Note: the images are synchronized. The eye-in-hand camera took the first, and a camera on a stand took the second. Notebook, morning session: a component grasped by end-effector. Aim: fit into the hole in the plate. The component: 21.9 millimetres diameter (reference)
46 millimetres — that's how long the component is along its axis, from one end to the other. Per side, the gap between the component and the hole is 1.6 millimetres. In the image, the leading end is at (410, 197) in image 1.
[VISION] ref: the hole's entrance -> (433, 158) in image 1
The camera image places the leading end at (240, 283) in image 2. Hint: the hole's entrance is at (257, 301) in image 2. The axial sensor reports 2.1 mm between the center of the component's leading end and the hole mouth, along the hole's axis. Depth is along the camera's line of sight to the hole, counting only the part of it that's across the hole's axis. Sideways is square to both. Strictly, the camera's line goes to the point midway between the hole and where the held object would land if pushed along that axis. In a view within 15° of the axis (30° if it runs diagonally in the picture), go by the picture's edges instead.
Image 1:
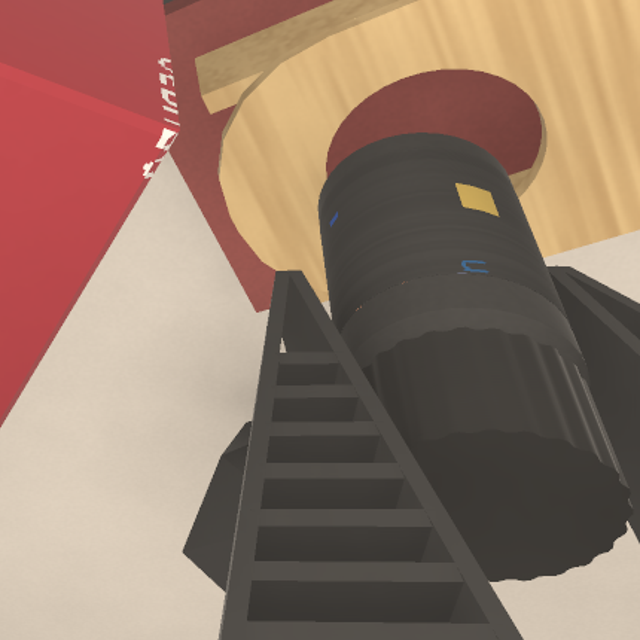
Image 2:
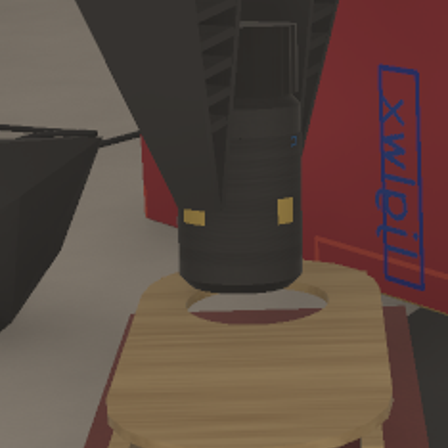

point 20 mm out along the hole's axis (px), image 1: (486, 261)
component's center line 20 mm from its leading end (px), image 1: (438, 306)
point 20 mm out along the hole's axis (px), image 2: (252, 190)
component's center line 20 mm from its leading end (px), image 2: (239, 171)
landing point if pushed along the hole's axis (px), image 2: (241, 294)
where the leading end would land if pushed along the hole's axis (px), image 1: (405, 187)

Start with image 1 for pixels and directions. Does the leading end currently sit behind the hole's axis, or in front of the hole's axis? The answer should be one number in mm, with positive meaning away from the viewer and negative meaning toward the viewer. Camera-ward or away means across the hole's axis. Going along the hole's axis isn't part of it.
2.8

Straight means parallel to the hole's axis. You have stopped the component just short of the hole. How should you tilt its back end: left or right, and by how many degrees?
Right, 5°
